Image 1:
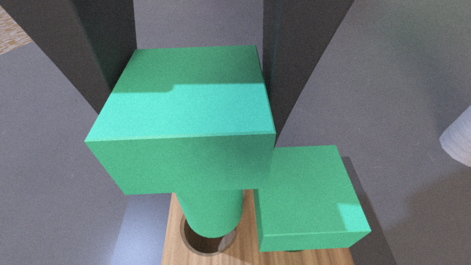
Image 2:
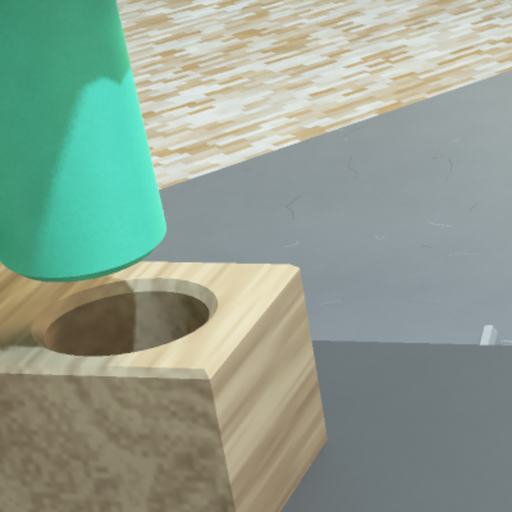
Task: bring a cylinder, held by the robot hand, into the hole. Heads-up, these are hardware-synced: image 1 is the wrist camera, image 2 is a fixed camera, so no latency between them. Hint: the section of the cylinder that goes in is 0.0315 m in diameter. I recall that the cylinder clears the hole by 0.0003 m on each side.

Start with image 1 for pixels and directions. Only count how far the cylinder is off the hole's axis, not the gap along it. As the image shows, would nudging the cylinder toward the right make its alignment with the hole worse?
Yes

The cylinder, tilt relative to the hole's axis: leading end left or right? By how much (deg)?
1° left

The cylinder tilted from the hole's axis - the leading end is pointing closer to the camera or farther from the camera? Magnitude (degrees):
3° closer

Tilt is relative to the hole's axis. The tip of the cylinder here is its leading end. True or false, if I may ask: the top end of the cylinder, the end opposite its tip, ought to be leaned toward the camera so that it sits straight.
True

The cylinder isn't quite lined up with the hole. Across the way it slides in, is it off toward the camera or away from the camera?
away

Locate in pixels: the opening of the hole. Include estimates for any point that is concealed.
(210, 223)

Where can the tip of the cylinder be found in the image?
(214, 209)

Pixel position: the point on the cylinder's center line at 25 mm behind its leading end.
(210, 187)

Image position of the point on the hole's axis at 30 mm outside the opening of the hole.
(204, 202)

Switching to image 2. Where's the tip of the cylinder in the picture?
(85, 249)

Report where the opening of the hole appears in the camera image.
(125, 315)

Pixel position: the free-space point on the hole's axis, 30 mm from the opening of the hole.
(94, 170)

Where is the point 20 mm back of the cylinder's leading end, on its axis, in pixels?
(61, 152)

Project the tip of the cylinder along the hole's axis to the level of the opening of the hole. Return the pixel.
(101, 320)

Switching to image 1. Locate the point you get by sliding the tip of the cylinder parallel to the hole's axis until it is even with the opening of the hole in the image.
(216, 219)

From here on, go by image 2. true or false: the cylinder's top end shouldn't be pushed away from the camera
false

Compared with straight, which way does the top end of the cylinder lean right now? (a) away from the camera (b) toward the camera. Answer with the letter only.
b
